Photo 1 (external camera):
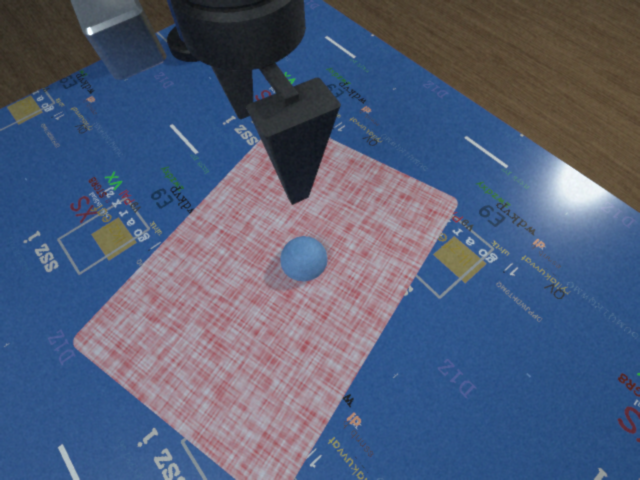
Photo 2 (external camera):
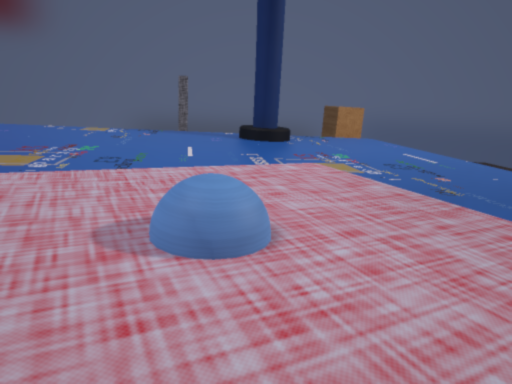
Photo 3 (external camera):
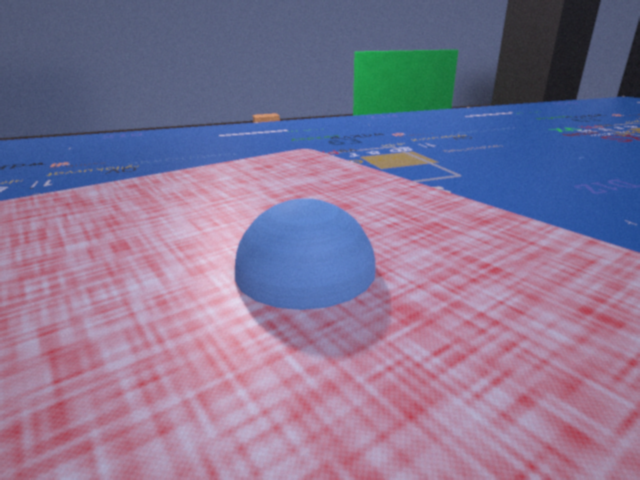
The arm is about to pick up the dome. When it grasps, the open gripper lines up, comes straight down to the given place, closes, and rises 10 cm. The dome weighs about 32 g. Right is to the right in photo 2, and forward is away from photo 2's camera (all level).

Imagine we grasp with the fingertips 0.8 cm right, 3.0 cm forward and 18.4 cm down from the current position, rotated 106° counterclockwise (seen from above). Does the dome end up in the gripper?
No
